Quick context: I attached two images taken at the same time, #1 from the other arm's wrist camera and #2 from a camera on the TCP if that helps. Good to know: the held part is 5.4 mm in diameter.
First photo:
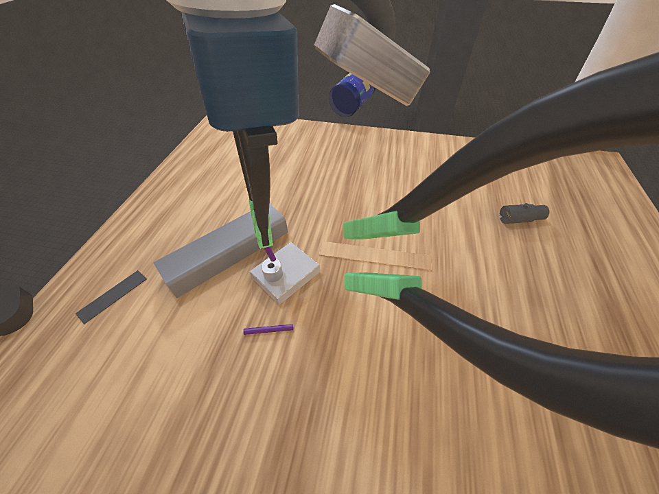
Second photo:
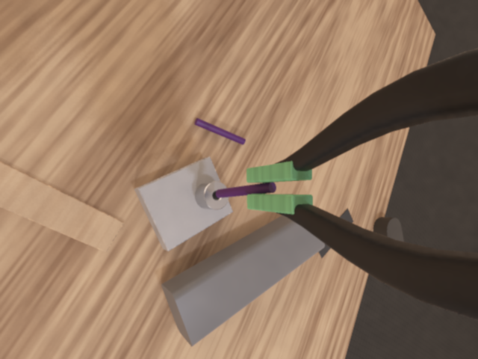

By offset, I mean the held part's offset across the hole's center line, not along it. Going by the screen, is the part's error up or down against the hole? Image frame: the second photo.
The error is up on the screen.

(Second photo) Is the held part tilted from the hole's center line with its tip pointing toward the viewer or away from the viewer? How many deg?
toward, 8°

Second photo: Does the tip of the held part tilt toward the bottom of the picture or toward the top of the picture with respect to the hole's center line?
down

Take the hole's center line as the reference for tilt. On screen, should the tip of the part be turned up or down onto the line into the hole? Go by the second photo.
up

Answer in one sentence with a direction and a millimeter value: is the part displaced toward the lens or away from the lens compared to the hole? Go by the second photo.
It is displaced 3 mm toward the lens.

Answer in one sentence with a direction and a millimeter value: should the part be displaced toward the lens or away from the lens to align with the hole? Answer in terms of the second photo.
It should be displaced 3 mm away from the lens.
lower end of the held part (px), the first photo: (273, 259)
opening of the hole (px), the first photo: (270, 265)
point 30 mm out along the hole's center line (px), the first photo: (265, 244)
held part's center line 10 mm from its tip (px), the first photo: (270, 253)
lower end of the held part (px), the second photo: (219, 193)
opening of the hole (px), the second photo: (217, 195)
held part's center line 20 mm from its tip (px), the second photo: (240, 191)
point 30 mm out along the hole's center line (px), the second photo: (243, 194)
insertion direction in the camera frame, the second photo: [-0.53, 0.06, 0.85]
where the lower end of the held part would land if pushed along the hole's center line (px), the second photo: (212, 193)
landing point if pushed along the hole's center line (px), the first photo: (274, 265)
